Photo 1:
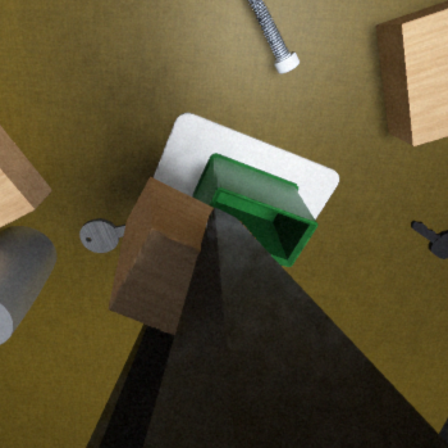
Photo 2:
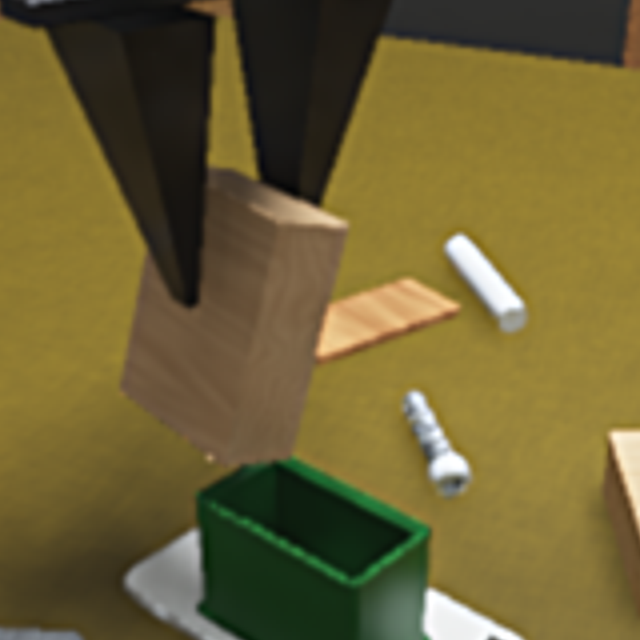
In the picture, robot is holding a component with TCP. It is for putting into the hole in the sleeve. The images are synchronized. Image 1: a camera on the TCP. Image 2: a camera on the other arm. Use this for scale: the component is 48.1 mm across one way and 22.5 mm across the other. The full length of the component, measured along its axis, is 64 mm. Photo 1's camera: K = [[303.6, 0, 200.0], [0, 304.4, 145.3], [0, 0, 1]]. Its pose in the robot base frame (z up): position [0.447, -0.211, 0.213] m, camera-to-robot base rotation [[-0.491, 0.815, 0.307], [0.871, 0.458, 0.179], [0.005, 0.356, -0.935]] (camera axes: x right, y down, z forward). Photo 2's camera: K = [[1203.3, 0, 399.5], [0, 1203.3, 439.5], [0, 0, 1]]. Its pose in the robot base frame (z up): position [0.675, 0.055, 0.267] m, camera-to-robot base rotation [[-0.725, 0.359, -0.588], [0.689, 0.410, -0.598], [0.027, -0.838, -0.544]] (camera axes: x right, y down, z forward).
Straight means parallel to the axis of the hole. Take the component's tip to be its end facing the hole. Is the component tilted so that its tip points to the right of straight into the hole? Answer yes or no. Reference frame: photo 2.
no
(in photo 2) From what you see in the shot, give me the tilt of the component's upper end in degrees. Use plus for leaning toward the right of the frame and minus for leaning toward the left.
15°
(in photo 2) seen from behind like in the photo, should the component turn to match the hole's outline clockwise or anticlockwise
anticlockwise
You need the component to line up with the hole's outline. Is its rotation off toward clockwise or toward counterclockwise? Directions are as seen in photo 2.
It's off toward clockwise.
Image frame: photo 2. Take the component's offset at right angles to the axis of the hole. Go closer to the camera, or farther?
Closer.
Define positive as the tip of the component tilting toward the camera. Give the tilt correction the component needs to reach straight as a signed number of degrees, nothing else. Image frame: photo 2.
-10
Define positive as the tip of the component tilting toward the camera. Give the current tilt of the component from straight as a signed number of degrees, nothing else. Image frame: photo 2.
10
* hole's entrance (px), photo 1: [256, 230]
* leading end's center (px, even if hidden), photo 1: [185, 220]
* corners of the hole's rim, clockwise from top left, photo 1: [221, 194], [311, 226], [288, 262], [201, 233]
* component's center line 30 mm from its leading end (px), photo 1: [195, 248]
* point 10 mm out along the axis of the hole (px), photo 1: [260, 242]
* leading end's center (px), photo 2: [203, 425]
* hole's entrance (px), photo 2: [311, 510]
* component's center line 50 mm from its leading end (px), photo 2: [242, 246]
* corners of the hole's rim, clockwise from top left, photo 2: [208, 493], [274, 454], [417, 528], [353, 574]
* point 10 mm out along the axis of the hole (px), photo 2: [310, 478]
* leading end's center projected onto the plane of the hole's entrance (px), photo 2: [205, 458]
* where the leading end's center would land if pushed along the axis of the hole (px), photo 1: [186, 208]
